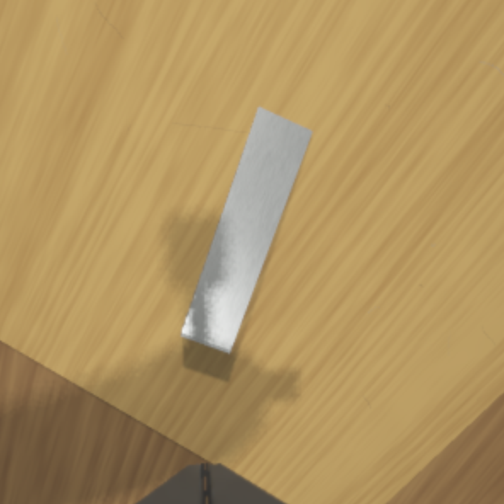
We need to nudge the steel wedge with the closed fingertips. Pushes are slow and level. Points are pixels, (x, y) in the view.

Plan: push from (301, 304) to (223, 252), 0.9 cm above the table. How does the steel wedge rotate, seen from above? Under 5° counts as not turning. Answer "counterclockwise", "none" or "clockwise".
counterclockwise
